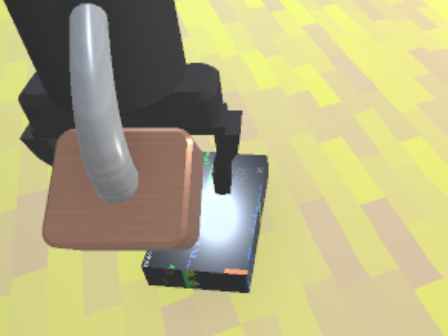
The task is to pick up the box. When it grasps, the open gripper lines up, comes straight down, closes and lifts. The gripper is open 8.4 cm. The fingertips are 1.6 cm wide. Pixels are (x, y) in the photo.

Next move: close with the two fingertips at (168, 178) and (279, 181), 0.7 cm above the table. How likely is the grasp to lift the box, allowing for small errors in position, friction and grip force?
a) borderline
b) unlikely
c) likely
c
